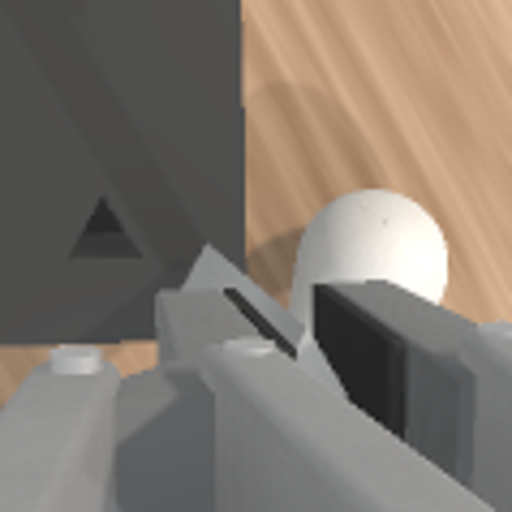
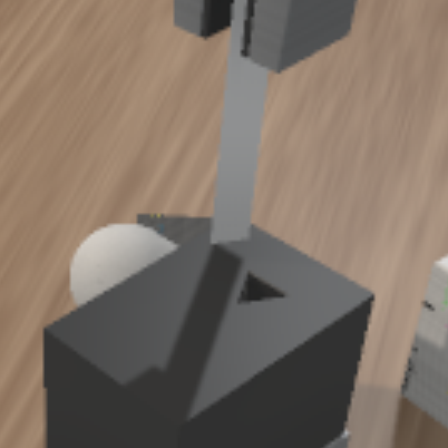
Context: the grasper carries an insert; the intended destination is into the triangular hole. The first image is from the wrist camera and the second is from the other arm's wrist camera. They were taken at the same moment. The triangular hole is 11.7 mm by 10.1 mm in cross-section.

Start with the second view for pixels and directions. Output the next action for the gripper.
Move the insert 9.2 mm right and 15.5 mm closer to the camera. Then push it straight in.
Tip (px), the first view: [207, 275]
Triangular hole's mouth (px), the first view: [103, 236]
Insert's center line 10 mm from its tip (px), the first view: [217, 285]
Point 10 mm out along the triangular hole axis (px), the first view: [108, 244]
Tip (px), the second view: [225, 234]
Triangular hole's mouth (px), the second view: [258, 289]
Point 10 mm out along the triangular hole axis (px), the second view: [263, 256]
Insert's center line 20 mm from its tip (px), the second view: [233, 165]
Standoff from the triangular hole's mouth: 3.3 mm
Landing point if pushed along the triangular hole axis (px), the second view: [224, 245]
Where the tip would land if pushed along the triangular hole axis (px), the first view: [204, 272]
